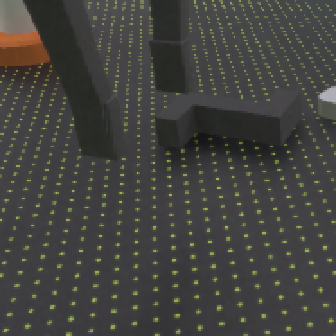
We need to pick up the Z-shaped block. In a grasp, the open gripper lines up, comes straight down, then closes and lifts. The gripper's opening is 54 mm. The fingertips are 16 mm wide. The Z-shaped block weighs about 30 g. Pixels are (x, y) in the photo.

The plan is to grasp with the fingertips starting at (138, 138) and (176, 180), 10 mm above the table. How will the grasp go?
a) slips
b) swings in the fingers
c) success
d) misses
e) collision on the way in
d
